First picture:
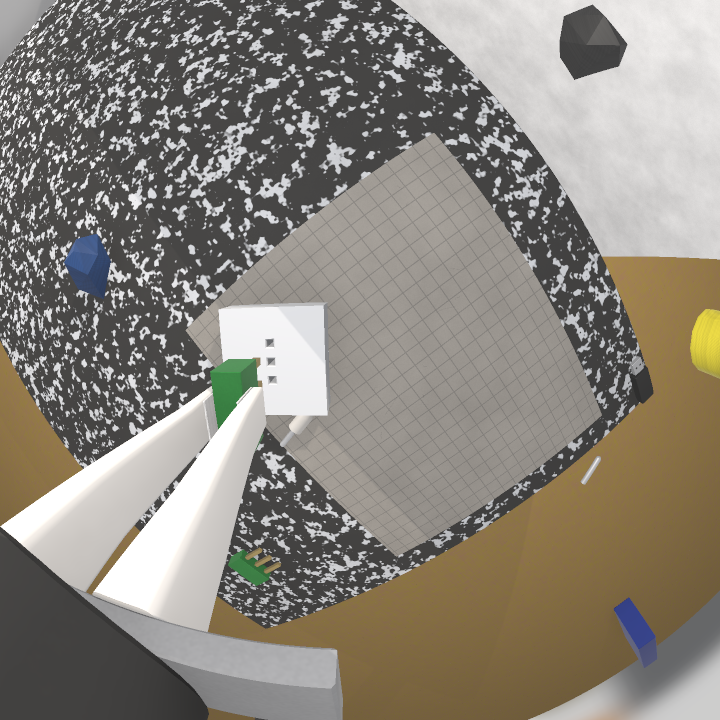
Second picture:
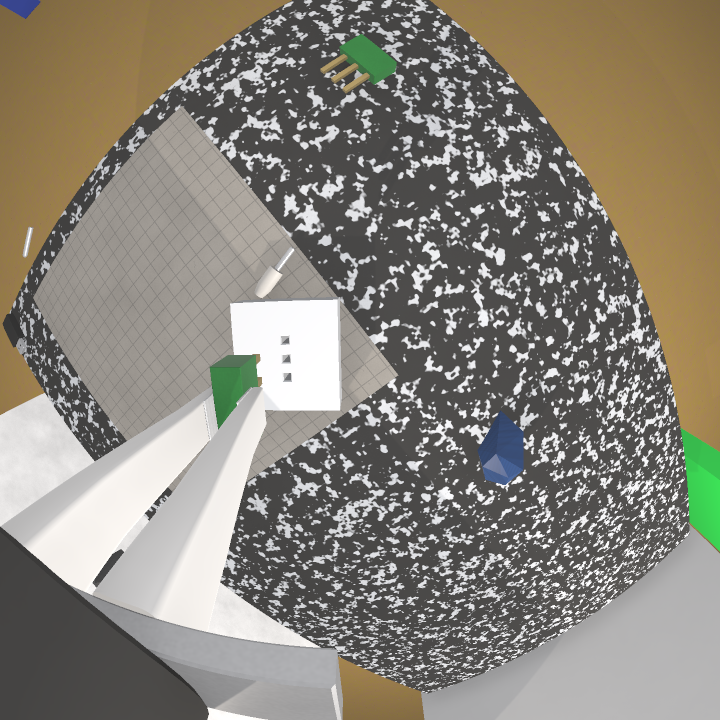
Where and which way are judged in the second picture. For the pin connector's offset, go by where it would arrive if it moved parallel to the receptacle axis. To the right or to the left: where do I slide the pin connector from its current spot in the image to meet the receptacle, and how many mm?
To the right, 4.9 mm

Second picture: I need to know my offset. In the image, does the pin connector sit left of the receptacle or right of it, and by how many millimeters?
Left of it, 4.9 mm

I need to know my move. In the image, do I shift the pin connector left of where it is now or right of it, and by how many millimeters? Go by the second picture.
Right of it, 4.9 mm
